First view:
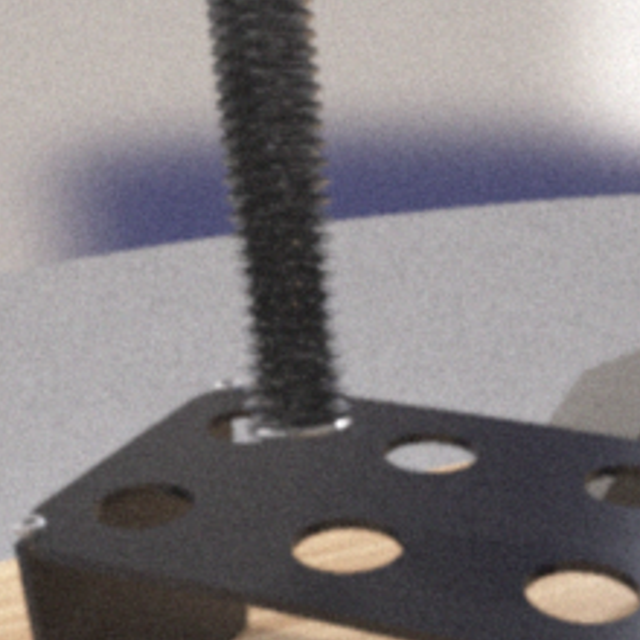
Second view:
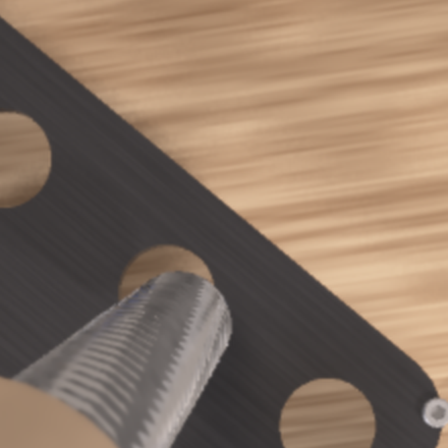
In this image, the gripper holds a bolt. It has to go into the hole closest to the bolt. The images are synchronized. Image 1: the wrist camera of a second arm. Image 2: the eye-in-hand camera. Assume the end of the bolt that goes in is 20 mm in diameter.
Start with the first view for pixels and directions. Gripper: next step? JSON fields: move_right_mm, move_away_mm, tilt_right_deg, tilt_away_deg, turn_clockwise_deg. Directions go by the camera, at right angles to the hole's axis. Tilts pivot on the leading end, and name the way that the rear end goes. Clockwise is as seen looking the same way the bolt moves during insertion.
{"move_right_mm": 7.9, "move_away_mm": -6.1, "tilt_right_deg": 2, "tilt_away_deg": -16, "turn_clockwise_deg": 0}
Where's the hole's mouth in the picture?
(347, 543)
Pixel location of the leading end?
(299, 431)
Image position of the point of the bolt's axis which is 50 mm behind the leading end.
(274, 158)
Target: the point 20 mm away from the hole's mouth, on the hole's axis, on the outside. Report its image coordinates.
(344, 444)
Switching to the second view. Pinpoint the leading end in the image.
(181, 320)
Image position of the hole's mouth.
(166, 293)
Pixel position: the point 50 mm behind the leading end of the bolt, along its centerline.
(122, 387)
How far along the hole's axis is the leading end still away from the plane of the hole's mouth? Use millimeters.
20.3 mm
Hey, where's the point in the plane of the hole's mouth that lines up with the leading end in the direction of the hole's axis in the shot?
(195, 329)
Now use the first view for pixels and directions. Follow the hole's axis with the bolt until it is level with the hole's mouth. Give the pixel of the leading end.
(304, 529)
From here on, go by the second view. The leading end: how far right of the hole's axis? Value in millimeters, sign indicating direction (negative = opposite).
+6.3
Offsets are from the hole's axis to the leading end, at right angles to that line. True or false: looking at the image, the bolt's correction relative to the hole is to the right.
False
